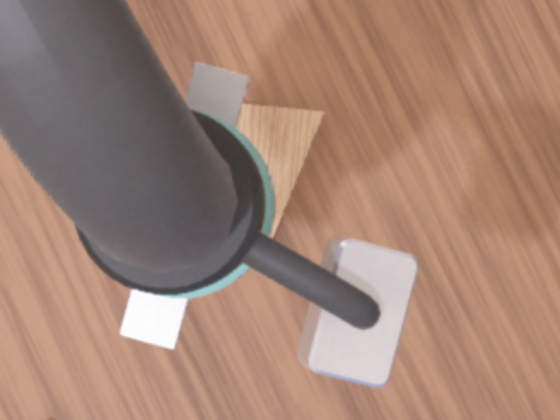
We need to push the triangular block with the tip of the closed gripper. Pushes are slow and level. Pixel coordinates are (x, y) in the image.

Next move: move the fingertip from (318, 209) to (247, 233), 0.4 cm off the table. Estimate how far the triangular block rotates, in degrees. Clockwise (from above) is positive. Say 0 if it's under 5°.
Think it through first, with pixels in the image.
In the image, it goes mostly left.
The center of mass is at (273, 159).
The push's line passes below the center of mass.
Pushing left, below the center of mass, turns it clockwise.
Answer: 18
